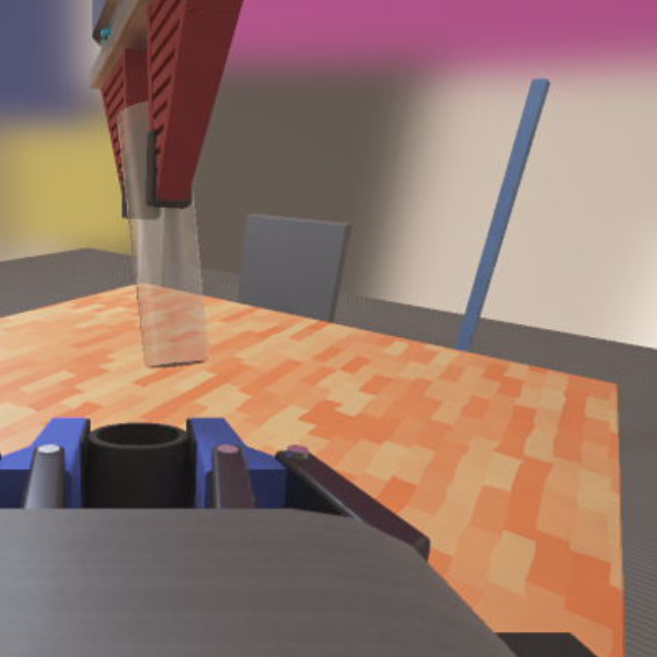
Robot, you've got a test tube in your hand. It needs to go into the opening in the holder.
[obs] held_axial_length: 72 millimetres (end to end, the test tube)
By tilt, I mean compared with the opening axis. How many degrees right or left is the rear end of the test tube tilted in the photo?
6° left.

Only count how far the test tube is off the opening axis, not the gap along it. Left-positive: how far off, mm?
-10.8 mm

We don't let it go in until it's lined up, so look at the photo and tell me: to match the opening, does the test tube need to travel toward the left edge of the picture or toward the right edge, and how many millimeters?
Toward the left edge, 10.8 mm

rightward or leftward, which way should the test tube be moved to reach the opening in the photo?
leftward

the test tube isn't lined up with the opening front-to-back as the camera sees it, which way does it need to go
forward, toward the camera

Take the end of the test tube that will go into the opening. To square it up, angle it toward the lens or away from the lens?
Away from the lens

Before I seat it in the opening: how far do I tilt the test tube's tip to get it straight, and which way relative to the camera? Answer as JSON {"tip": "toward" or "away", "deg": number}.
{"tip": "away", "deg": 3}
